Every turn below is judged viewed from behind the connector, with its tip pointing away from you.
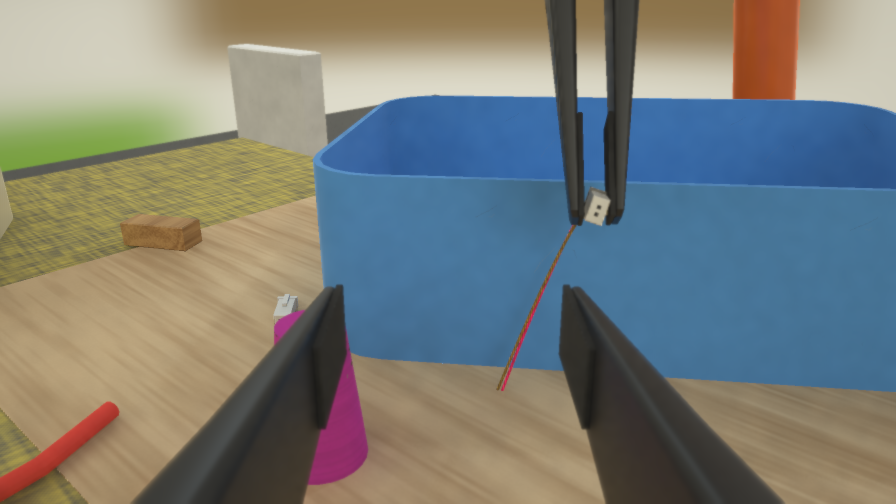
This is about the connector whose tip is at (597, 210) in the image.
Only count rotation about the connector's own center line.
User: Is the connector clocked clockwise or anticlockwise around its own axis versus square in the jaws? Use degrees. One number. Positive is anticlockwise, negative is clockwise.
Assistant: 20
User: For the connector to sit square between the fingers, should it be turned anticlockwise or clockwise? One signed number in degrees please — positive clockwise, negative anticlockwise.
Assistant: 20
